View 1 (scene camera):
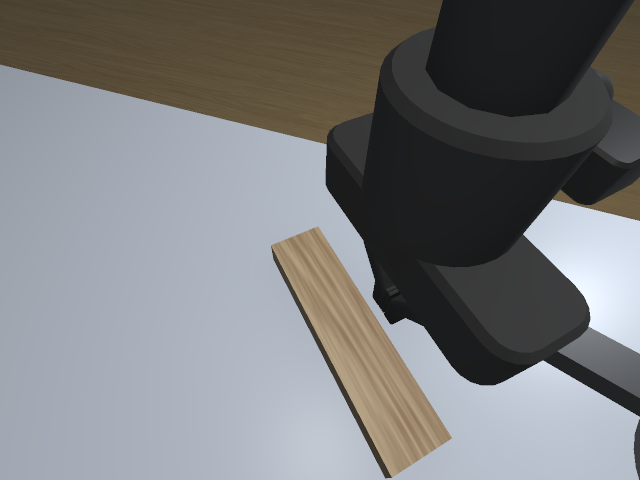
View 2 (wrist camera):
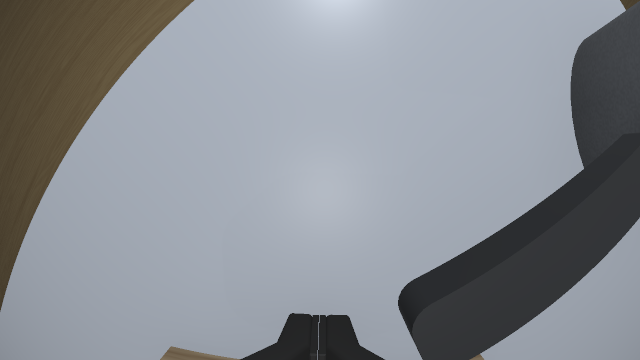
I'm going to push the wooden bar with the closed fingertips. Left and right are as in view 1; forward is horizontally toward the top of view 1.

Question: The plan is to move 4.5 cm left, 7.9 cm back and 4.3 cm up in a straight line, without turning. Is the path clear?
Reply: No
